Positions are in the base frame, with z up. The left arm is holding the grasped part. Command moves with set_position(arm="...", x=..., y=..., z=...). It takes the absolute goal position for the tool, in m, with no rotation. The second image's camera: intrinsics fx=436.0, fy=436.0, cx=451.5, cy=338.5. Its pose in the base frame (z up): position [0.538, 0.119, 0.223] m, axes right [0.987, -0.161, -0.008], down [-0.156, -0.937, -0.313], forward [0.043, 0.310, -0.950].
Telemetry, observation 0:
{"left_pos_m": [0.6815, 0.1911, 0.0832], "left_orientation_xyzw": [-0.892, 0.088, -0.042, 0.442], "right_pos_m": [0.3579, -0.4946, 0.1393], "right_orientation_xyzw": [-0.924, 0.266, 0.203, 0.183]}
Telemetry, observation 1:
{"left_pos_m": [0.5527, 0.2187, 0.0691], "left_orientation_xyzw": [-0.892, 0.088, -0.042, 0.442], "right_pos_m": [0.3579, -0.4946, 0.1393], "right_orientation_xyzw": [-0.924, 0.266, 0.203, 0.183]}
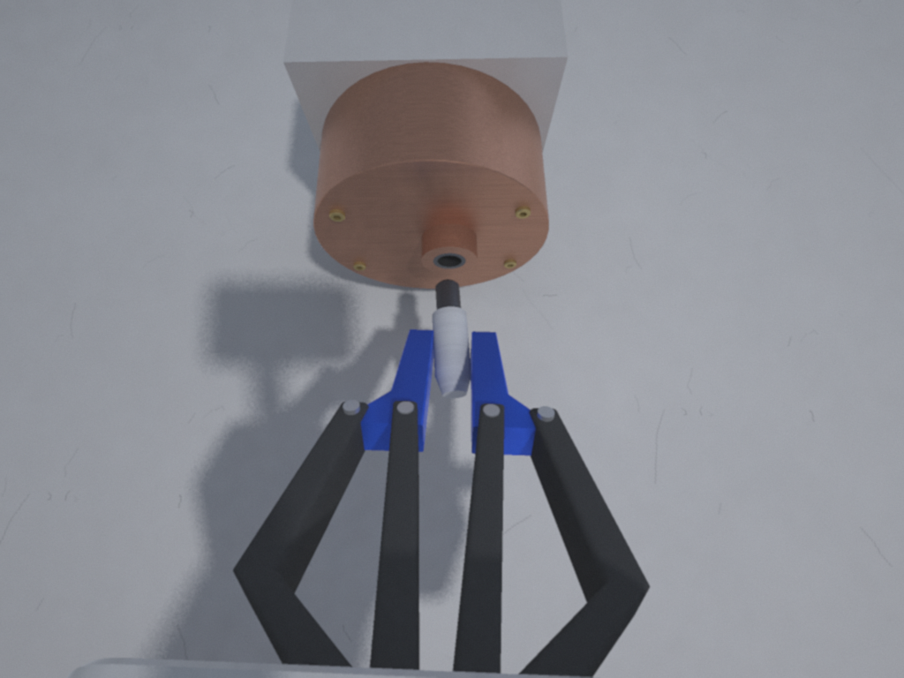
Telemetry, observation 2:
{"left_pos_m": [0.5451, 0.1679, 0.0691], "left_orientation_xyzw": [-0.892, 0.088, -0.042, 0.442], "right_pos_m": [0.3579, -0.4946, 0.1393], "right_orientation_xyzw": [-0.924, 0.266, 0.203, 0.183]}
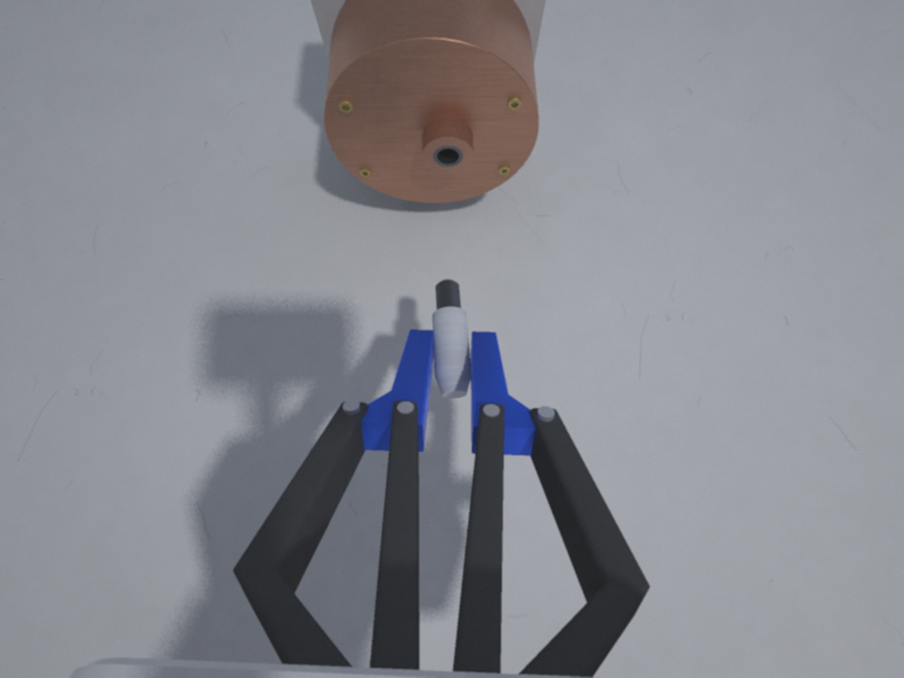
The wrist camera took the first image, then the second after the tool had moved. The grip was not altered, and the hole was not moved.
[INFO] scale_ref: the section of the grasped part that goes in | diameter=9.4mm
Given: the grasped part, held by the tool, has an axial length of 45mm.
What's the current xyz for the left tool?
[0.5451, 0.1679, 0.0691]
